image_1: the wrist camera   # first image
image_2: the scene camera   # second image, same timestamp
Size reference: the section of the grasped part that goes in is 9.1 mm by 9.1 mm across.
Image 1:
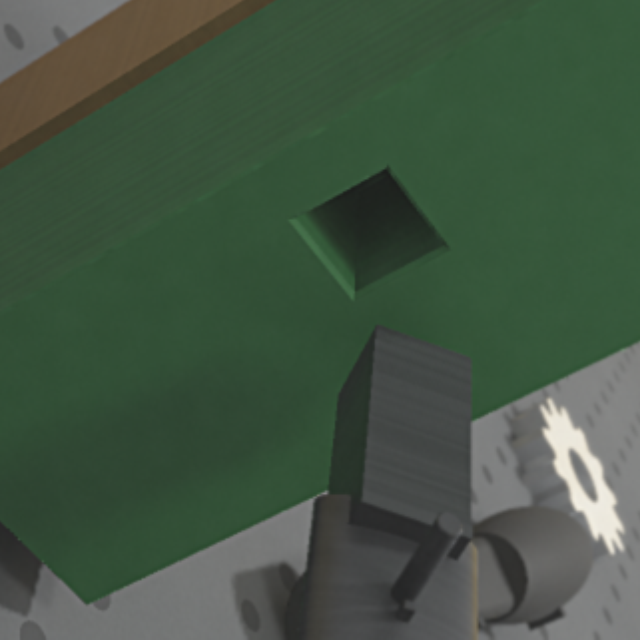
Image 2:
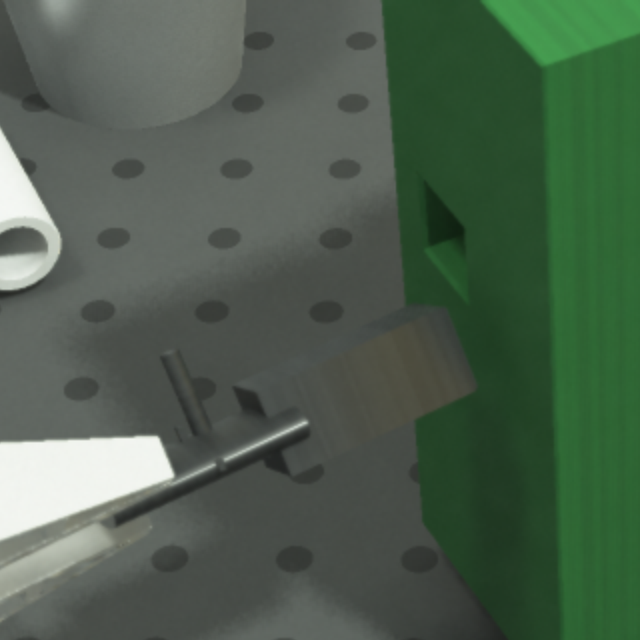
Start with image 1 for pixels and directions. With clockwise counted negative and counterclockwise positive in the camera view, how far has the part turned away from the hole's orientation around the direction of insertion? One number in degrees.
+34.5°
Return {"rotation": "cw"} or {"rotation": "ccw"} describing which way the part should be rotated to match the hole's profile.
{"rotation": "cw"}
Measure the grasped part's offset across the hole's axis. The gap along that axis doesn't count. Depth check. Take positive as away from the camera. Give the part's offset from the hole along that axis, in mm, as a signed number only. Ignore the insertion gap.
+11.3
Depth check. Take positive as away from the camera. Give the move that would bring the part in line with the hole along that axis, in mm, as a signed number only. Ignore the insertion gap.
-11.3
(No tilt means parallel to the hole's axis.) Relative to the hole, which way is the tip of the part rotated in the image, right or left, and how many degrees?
Right, 2.7 degrees
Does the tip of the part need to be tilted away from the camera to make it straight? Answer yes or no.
yes
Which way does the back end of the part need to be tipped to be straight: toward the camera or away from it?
The back end needs to be tipped toward the camera.
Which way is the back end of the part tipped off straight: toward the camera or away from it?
The back end is tipped away from the camera.
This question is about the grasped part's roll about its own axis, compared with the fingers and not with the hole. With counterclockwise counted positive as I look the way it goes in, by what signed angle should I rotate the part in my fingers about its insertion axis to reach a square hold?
24.1°
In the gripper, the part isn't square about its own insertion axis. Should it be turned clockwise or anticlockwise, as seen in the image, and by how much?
anticlockwise, 24.1°
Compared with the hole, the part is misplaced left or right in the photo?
Right
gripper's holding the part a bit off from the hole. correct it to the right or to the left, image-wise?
to the left
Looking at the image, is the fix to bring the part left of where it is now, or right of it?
The fix is to bring it left.
